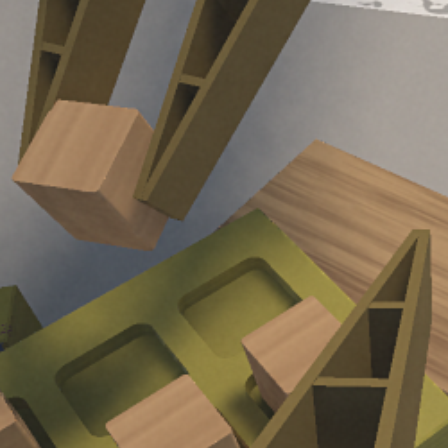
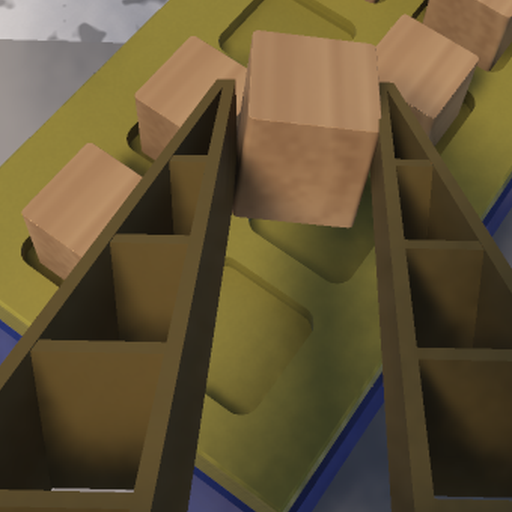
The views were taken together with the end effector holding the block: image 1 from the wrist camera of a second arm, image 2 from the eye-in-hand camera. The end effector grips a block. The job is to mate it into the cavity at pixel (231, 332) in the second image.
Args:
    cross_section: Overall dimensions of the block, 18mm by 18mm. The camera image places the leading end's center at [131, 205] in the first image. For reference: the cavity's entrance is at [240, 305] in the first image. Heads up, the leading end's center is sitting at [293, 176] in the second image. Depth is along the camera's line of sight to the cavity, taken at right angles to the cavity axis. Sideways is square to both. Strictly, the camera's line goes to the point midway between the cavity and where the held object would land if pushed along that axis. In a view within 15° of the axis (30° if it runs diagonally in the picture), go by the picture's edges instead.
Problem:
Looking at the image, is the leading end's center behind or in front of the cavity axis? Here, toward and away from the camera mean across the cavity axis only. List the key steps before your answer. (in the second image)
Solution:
The second image: leading end at [293, 176], cavity at [231, 332]
The first image: leading end at [131, 205], cavity at [240, 305]
Let g be the gap along the axis, d the offset away from the second image's camera, and s the offset to the right in the second image
s ≈ 7.9 mm
In the second image it looks 23.3 mm out along the axis: 0.34 g + 0.94 d - 0.06 s = 23.3
In the first image it looks 25.3 mm out along the axis: 0.66 g - 0.56 d + 0.5 s = 25.3
Solving: g = 41.2 mm, d = 10.4 mm
Answer: behind
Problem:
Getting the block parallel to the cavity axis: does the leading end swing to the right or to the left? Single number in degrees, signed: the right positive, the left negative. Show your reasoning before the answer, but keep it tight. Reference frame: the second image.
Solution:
Leading end at [293, 176]
20 mm back along its center line: [314, 81]
If it were straight, that would be at [302, 106]
The difference has a component of 10.6 px to the right
At about 7.3 px/mm, that's 10.6 / 7.3 = 1.5 mm
Its rear end leans asin(1.5 / 20) = 4° that way, so its leading end points to the left
Answer: 4
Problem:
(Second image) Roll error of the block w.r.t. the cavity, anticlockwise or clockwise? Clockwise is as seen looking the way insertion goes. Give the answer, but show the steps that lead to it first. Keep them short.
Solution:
Across its leading end, its midline runs from [234, 170] to [351, 182]
Matched to the cavity, that would run from [245, 147] to [343, 206]
So it's rolled about 33° anticlockwise
Answer: anticlockwise
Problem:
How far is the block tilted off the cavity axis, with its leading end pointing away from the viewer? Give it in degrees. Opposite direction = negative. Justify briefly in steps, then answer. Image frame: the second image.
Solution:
Leading end at [293, 176]
20 mm back along its center line: [314, 81]
If it were straight, that would be at [302, 106]
The difference has a component of 28.6 px away from the viewer
At about 6.12 px/mm, that's 28.6 / 6.12 = 4.7 mm
Its rear end leans asin(4.7 / 20) = 14° that way, so its leading end points toward the viewer
Answer: -14
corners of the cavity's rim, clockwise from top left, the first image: [171, 302], [257, 252], [310, 308], [222, 363]
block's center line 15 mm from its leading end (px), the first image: [91, 162]
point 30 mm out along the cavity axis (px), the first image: [208, 215]
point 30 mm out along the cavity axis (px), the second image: [234, 265]
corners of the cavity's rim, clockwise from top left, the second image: [219, 249], [321, 318], [245, 423], [139, 346]
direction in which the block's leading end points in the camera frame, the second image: [-0.16, 0.70, 0.70]
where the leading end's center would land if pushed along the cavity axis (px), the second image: [279, 281]
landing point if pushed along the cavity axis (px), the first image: [187, 332]
